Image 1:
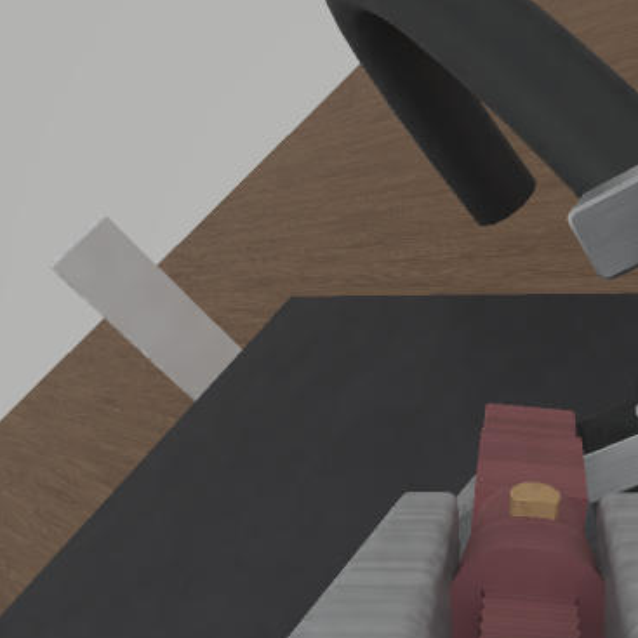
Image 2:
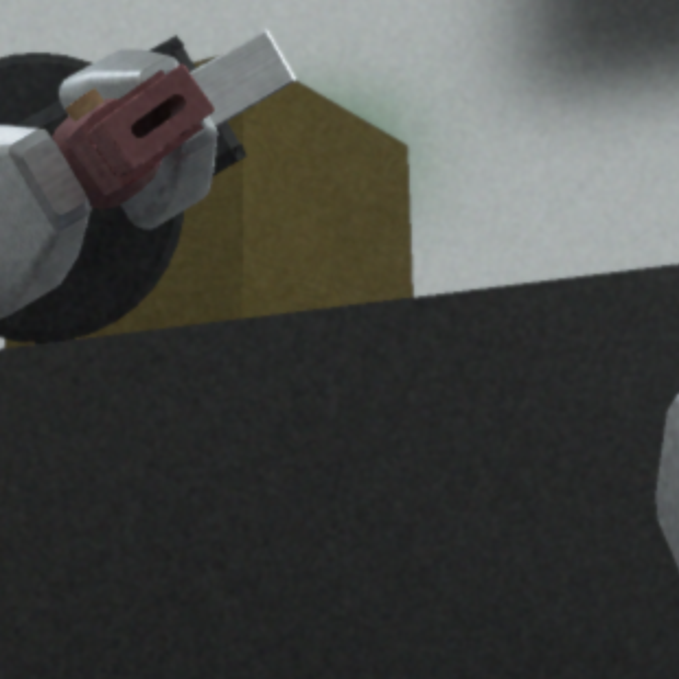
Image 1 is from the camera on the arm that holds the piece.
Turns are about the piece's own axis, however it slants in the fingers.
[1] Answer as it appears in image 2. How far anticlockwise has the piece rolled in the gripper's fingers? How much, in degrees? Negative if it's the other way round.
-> 5.4
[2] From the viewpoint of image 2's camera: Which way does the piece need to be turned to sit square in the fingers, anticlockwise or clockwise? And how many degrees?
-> clockwise, 5.4°
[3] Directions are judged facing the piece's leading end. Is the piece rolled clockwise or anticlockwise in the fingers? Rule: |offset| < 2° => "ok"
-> anticlockwise
